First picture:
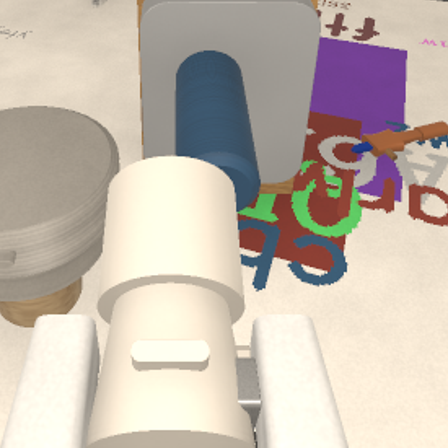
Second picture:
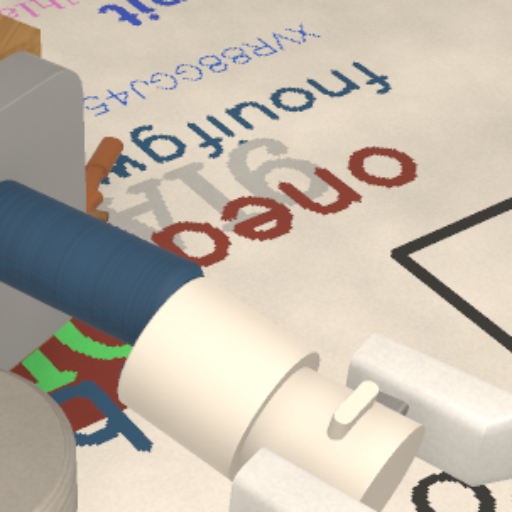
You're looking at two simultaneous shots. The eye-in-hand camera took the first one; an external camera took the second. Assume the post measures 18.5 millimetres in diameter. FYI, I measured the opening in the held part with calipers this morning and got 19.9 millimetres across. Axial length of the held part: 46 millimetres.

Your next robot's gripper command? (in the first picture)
Tilt the held part's tail end 13 deg closer to the camera, pivoting on its leading end. Move the held part 10 mm right and 3 mm farther from the camera. Then push it straight on.
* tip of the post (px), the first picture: (218, 191)
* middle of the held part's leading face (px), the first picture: (171, 193)
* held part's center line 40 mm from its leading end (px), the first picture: (170, 410)
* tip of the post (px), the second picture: (183, 314)
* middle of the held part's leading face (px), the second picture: (163, 339)
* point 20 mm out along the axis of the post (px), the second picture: (276, 358)
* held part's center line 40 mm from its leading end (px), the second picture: (351, 470)
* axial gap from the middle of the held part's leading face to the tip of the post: 3 mm
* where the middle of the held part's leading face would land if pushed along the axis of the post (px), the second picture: (150, 333)
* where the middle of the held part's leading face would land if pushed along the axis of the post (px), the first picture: (171, 183)
